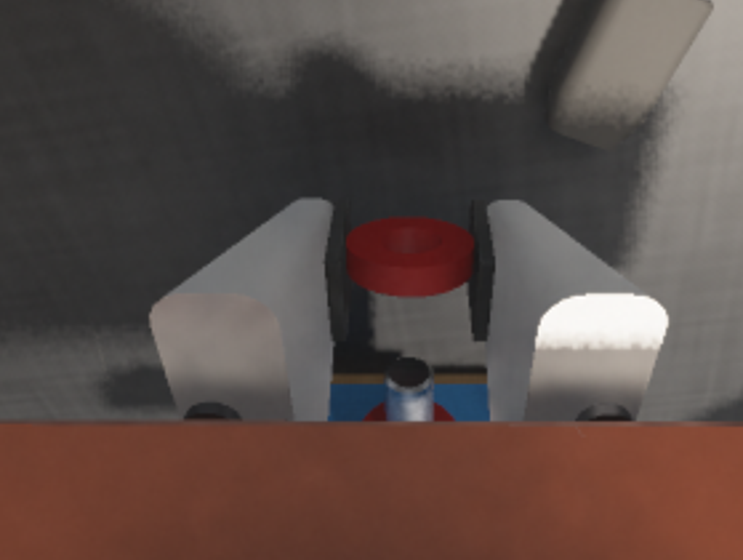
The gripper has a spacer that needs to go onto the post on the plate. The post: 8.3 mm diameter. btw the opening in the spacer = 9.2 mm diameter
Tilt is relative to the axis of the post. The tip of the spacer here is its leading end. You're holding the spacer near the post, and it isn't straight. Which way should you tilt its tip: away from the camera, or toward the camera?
away
